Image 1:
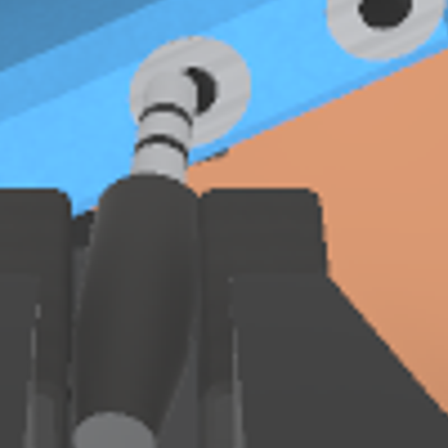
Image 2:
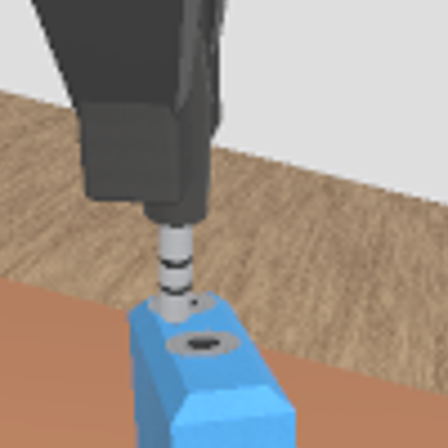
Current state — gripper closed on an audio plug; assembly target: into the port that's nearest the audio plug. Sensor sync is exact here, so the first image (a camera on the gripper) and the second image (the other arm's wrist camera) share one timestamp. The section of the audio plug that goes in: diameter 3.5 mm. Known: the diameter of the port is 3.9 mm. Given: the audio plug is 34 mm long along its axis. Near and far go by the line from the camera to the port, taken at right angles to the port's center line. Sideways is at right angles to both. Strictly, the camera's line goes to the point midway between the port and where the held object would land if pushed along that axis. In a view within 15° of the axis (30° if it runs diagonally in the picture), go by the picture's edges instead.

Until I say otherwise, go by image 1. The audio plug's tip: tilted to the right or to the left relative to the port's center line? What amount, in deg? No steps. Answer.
Right, 18°
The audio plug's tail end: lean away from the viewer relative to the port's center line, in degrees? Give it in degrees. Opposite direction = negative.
1
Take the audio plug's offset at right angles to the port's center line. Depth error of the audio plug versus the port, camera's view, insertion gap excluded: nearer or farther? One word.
nearer
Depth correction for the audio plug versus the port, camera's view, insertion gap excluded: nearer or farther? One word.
farther
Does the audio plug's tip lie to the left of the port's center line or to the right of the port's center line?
Left
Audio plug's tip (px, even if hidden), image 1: [172, 87]
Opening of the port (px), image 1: [190, 92]
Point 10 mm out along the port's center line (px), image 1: [221, 163]
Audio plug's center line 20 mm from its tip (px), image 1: [141, 279]
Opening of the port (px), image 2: [202, 343]
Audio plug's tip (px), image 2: [175, 317]
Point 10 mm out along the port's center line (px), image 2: [198, 258]
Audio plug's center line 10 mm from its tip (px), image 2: [175, 241]
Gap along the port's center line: 3.8 mm
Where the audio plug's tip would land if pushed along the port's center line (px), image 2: [177, 349]
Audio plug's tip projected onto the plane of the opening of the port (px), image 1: [161, 62]
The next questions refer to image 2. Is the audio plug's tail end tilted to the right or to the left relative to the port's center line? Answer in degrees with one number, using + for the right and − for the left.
3
